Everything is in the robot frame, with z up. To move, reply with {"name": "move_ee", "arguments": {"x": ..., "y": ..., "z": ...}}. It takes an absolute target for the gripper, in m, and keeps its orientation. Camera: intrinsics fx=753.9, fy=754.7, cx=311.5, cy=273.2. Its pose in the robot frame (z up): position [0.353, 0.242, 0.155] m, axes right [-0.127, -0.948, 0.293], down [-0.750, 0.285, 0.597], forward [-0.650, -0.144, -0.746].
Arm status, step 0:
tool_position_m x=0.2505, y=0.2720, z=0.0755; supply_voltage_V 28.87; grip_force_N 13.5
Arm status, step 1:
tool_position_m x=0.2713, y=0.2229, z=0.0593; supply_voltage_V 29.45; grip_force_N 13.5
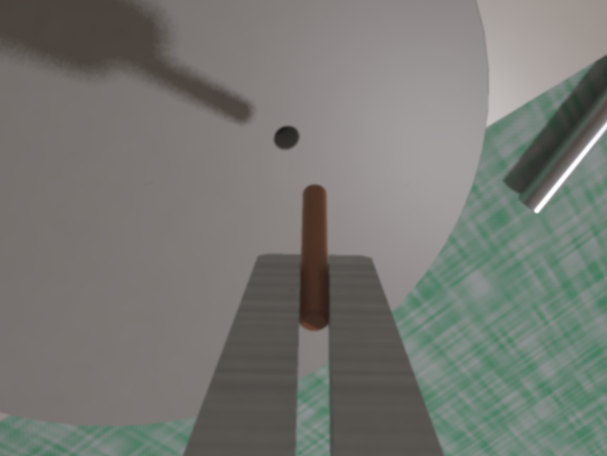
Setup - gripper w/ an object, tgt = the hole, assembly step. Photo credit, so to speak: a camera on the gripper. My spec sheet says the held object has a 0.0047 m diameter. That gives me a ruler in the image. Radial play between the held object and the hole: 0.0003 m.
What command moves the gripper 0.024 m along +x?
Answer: {"name": "move_ee", "arguments": {"x": 0.2953, "y": 0.2229, "z": 0.0593}}

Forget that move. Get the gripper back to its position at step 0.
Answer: {"name": "move_ee", "arguments": {"x": 0.2505, "y": 0.2720, "z": 0.0755}}

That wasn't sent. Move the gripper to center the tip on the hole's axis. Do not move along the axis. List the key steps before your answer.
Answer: Now at x=0.2713, y=0.2229, z=0.0593
Move by x=0.0036, y=0.0005, z=0.0000
x: 0.2713 + 0.0036 = 0.2749
y: 0.2229 + 0.0005 = 0.2234
z: 0.0593 + 0.0000 = 0.0593
So: {"name": "move_ee", "arguments": {"x": 0.2749, "y": 0.2234, "z": 0.0593}}
